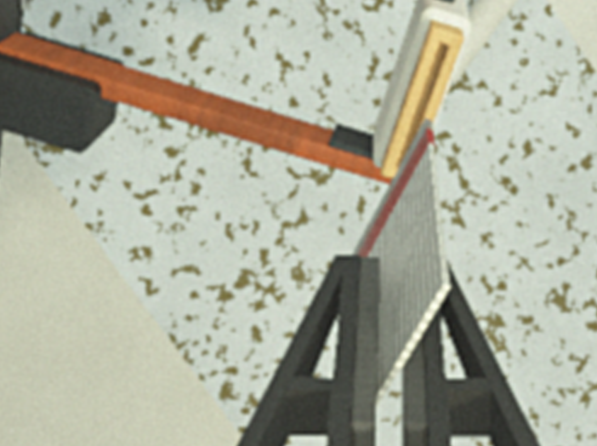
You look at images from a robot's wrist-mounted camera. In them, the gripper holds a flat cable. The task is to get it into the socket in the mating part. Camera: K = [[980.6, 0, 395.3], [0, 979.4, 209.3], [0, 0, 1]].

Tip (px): (391, 188)
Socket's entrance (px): (421, 109)
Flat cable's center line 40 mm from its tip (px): (391, 332)
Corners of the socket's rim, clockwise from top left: (439, 42), (449, 45), (403, 171), (394, 168)
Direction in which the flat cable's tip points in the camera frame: [-0.01, -0.42, 0.91]
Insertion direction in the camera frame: [0.00, -0.47, 0.88]
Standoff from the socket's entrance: 31.1 mm
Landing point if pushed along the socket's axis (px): (391, 109)
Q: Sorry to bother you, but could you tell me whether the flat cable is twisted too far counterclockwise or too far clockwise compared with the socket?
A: Clockwise
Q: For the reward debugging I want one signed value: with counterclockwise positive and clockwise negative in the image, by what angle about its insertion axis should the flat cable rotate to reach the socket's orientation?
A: 9°
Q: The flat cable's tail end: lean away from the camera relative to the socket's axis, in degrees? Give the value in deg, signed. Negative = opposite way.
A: -3
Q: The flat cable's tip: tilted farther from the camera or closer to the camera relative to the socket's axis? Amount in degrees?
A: Farther, 3 deg
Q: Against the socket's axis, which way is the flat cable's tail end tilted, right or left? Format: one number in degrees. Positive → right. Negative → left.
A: 0
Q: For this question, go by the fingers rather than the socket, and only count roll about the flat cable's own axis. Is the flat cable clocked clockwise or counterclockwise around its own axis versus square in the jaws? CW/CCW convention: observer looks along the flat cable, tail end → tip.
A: Clockwise
